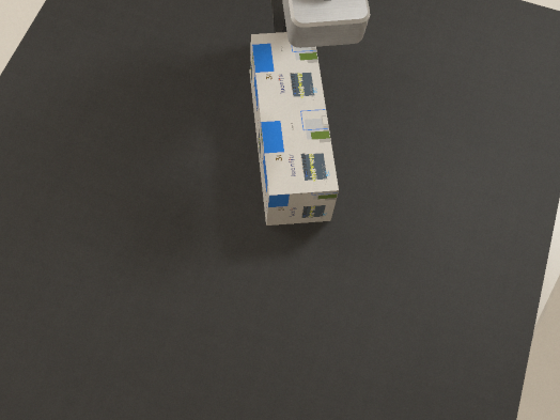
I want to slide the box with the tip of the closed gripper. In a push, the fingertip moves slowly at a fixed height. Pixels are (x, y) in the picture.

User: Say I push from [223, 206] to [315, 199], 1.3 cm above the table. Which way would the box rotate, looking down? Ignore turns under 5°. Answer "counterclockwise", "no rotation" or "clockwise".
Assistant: counterclockwise
